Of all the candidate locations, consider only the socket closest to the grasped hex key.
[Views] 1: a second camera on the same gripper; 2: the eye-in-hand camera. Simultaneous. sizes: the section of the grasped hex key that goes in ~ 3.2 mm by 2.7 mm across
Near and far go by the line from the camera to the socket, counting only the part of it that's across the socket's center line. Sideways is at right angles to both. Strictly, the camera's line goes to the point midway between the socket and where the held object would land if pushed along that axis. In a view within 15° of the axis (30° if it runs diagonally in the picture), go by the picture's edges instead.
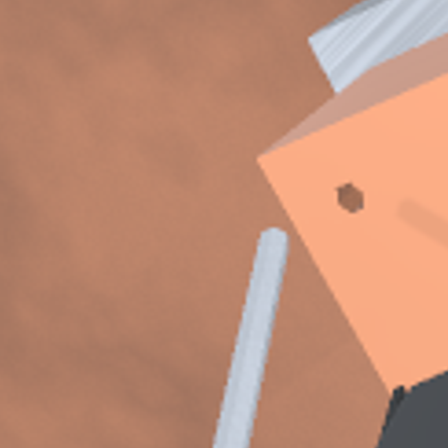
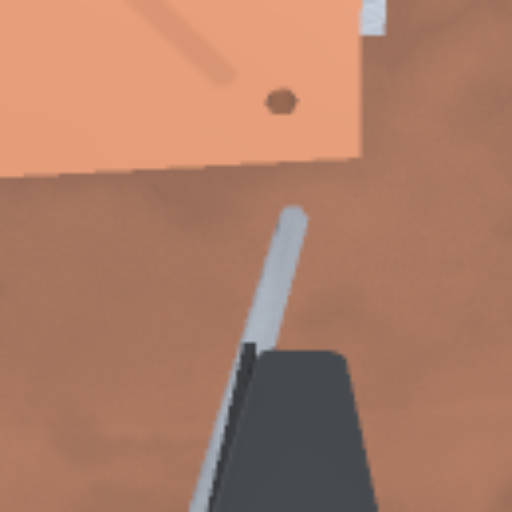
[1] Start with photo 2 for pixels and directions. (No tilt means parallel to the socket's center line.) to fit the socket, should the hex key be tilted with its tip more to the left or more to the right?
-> left
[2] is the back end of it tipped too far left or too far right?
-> left
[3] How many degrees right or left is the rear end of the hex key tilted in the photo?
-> 9° left.
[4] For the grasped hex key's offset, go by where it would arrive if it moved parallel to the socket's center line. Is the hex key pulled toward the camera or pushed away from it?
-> pushed
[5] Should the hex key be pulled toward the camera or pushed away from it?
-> pulled
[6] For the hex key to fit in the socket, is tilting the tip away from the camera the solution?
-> No
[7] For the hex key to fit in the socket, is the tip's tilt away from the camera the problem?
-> Yes
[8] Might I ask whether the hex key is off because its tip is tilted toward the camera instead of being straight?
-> No
